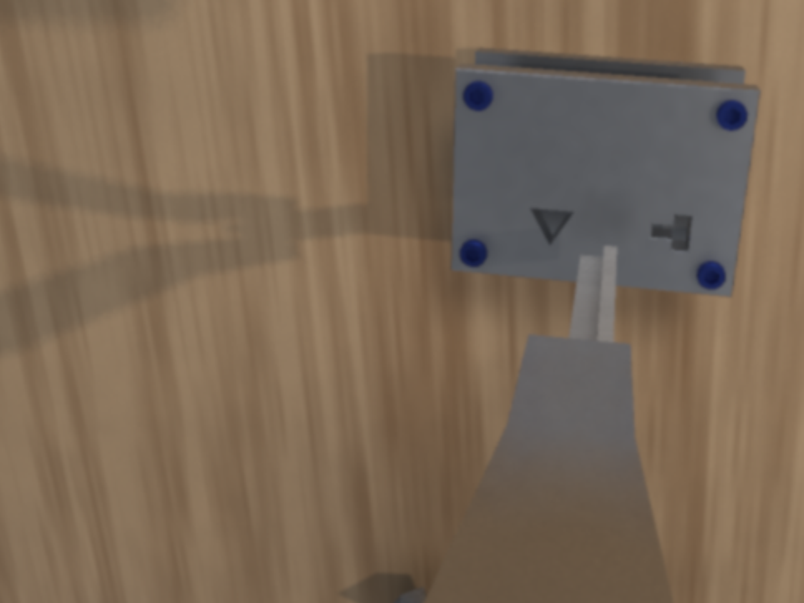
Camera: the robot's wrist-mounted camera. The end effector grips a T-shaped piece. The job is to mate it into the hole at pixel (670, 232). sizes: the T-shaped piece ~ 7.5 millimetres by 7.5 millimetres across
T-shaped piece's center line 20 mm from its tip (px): (593, 305)
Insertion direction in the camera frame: [0.10, -0.30, 0.95]
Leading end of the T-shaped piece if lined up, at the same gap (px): (673, 256)
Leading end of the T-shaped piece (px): (597, 261)
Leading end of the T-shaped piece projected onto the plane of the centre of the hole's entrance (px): (600, 237)
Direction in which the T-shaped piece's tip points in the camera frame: [0.10, -0.32, 0.94]
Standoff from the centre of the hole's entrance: 13.5 mm

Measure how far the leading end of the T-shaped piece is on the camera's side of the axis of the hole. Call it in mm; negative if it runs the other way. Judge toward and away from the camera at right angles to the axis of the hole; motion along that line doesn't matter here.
-1.2

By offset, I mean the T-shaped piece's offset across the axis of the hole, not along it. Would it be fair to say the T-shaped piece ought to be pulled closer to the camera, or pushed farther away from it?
pulled
